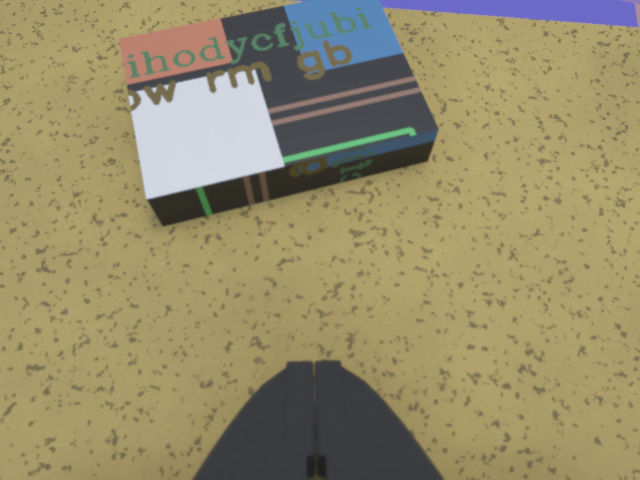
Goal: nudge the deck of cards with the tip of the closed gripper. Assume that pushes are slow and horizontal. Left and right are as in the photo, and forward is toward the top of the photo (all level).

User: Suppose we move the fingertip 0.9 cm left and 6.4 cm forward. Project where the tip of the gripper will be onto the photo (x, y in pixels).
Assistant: (284, 149)

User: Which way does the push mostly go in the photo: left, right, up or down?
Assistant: up

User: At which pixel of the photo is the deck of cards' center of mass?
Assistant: (273, 100)

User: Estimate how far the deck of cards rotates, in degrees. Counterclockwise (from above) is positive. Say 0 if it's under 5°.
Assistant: 0

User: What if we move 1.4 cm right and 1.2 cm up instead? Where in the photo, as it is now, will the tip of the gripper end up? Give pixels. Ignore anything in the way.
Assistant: (377, 360)

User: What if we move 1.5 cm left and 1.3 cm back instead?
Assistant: (247, 428)
